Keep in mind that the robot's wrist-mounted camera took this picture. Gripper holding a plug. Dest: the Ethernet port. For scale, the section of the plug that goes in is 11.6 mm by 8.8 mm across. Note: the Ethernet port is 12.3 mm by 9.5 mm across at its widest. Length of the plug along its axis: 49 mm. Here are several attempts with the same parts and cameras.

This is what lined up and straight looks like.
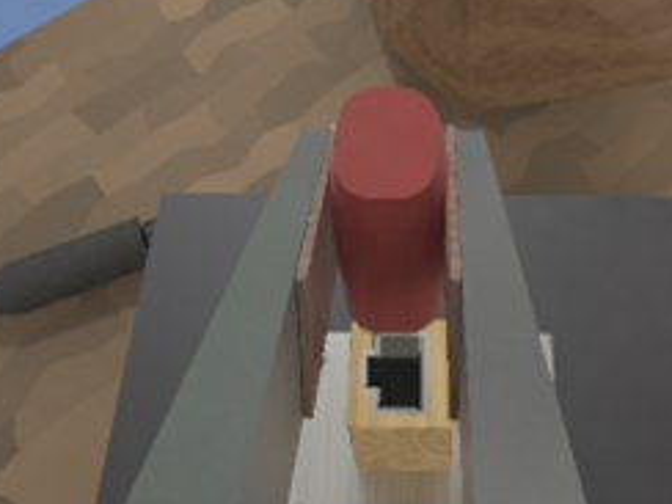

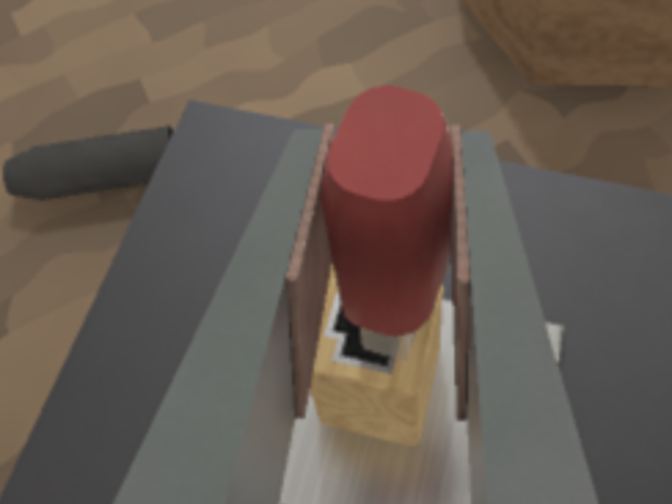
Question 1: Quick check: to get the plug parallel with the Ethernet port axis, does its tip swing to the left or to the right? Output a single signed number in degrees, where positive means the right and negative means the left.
0
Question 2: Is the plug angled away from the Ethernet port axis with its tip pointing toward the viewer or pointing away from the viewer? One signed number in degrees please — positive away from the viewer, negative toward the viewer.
0
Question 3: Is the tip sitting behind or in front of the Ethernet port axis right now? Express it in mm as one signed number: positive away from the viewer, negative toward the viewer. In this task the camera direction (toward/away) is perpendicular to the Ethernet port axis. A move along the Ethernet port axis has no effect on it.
-0.8

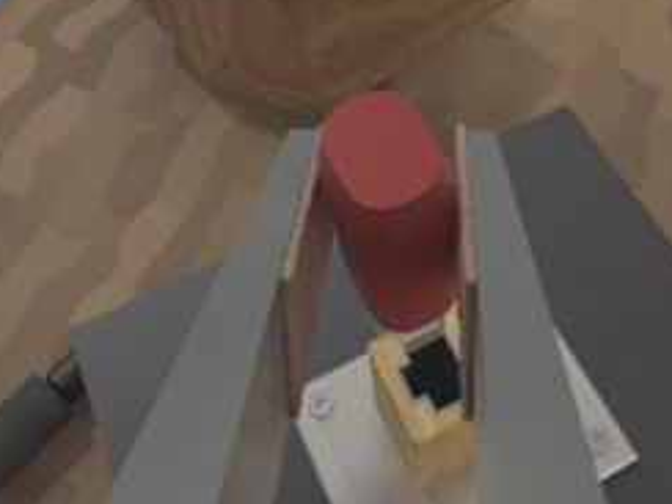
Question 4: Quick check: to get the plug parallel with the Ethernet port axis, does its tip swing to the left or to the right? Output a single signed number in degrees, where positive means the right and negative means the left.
-3
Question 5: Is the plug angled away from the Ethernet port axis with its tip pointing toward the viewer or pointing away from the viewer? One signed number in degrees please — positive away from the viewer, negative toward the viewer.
3
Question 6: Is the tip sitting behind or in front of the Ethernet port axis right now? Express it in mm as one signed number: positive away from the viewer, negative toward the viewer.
2.0

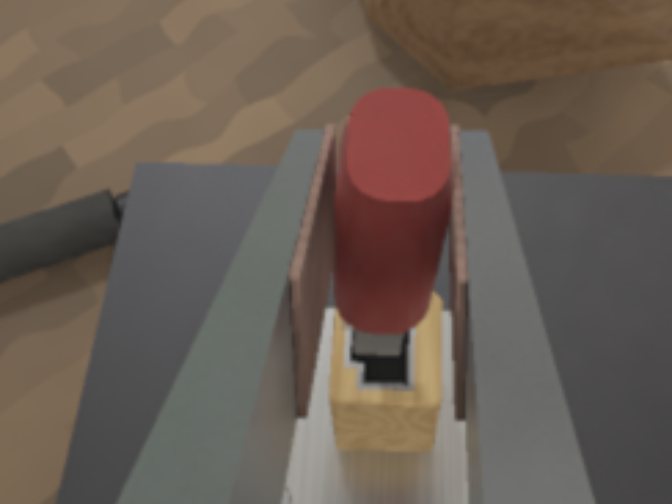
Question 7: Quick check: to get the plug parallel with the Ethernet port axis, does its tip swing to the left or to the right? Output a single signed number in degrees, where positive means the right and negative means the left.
3
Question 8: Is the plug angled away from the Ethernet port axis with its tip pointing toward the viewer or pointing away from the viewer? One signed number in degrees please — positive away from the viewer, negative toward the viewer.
0
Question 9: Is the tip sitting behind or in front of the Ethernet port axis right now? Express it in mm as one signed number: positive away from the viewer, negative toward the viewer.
-0.7

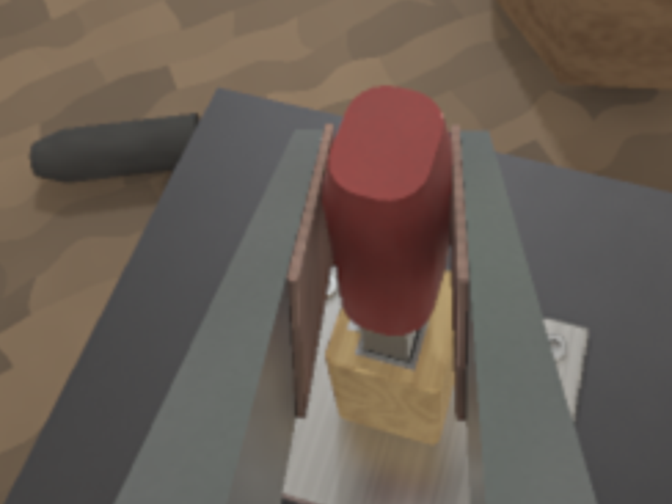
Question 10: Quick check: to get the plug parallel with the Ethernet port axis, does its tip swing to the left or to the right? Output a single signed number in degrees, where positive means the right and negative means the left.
0
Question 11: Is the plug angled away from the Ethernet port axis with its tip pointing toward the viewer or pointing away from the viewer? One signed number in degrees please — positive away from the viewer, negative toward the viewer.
0
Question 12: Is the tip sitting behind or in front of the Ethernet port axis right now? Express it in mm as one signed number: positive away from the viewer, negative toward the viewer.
-0.2

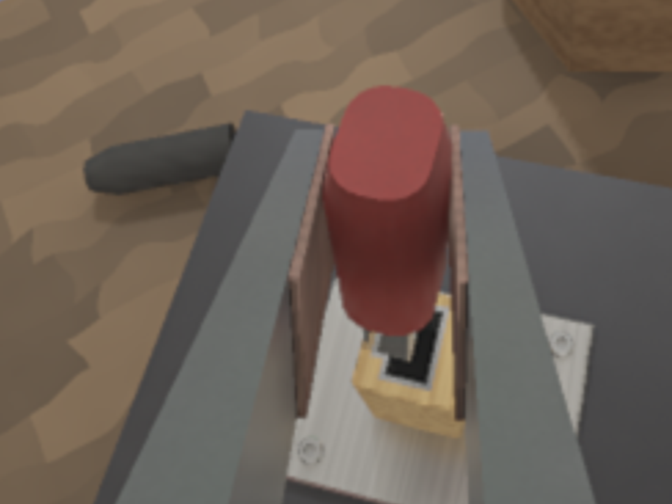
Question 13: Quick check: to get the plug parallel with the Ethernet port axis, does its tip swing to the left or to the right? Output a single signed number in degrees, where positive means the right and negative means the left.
5
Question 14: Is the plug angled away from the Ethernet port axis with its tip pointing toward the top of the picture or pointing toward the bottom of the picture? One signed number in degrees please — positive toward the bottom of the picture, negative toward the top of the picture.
6
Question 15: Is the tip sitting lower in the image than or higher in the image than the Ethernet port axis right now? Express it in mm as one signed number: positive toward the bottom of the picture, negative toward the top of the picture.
1.7

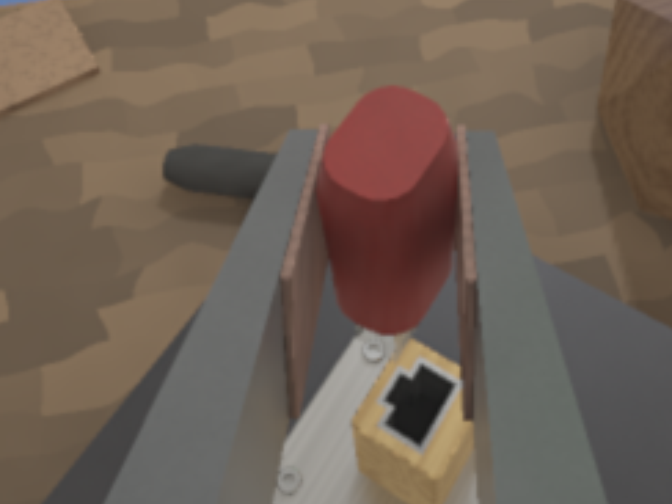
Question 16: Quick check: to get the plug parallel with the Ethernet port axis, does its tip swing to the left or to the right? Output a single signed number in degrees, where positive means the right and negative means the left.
-1
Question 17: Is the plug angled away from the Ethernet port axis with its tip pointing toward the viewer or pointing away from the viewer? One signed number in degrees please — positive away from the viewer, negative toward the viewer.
1
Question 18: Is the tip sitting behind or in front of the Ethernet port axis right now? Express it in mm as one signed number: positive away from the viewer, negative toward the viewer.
2.5

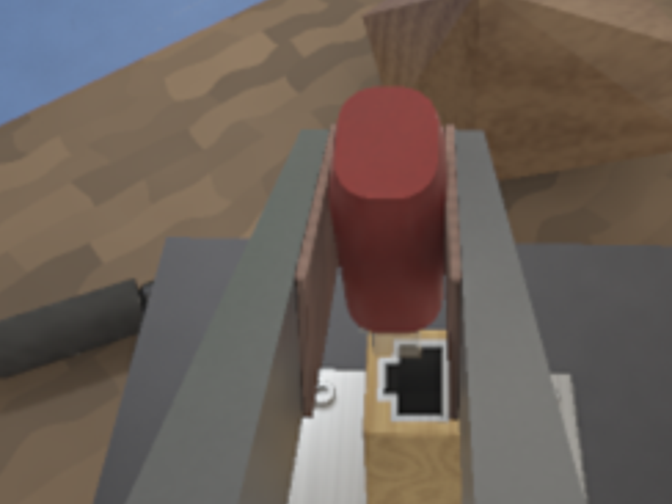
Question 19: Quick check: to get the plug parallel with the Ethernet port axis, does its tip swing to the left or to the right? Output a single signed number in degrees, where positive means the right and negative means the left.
-1
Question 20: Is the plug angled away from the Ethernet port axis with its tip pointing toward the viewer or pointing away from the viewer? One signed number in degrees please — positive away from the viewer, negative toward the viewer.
11
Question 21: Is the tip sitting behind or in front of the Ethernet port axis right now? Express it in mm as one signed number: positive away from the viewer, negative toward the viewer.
0.3
